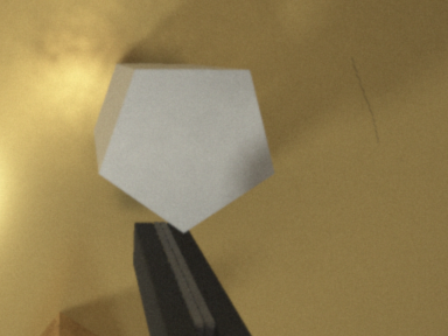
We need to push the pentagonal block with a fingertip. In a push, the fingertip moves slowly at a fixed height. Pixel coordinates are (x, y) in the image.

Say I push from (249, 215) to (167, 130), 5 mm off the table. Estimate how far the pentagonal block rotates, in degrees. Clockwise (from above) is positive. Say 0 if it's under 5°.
0
